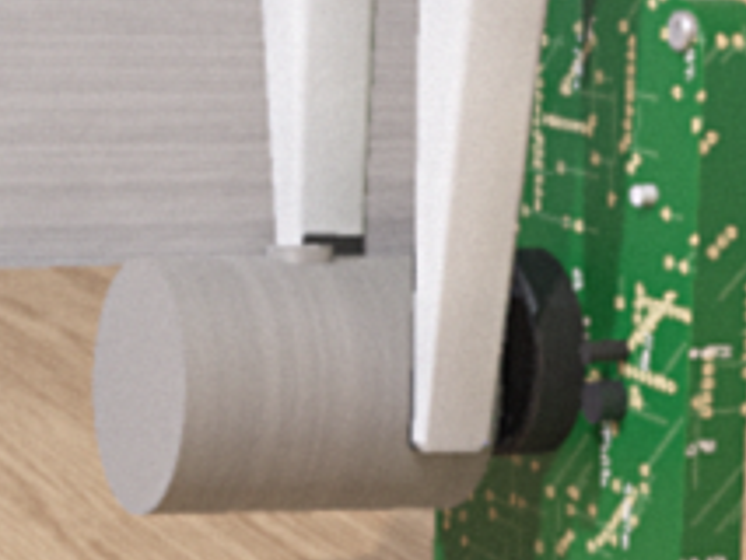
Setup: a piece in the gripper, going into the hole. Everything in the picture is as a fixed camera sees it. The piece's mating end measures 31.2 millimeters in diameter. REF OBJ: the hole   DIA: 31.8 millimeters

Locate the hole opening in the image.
[491, 352]
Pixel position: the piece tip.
[483, 382]
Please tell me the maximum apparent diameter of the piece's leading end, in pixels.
126 px
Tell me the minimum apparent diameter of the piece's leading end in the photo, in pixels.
58 px
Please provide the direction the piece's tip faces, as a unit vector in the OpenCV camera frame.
[0.88, 0.04, 0.46]
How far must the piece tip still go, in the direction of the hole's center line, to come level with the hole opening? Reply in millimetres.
1 mm
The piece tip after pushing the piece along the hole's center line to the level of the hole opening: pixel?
[488, 382]
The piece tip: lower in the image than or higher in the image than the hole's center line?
lower
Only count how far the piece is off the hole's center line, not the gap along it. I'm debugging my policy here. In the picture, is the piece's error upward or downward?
Downward
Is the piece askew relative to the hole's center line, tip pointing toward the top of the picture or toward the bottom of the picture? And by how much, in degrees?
down, 2.4°
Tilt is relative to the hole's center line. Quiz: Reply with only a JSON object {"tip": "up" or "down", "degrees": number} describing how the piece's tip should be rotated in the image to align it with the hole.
{"tip": "up", "degrees": 2.4}
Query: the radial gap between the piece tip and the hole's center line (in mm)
6 mm
